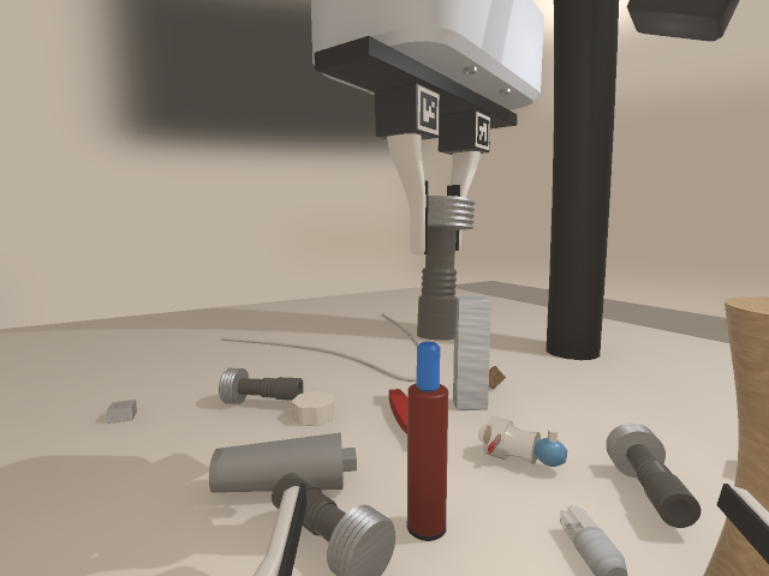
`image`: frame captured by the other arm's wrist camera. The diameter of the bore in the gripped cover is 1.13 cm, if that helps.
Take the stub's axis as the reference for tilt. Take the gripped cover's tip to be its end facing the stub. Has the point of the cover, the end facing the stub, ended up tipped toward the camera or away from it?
Toward the camera
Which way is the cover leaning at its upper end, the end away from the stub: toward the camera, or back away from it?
Back away from it
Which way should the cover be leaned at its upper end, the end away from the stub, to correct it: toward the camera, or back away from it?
Toward the camera
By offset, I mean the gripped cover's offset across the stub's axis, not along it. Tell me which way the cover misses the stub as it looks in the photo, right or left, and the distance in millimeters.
Right, 3.4 millimeters
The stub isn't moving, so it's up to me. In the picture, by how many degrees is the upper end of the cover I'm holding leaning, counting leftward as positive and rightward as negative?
-2.1°
